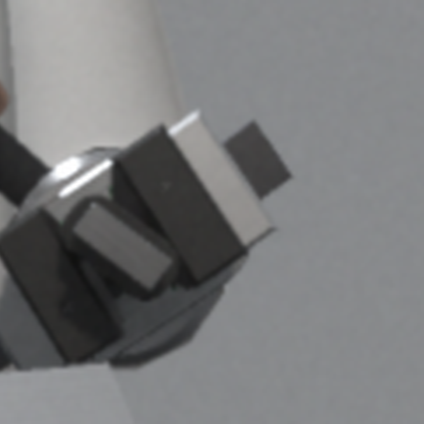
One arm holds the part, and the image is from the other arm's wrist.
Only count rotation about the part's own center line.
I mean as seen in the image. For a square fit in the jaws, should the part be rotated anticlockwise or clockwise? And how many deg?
clockwise, 19 degrees
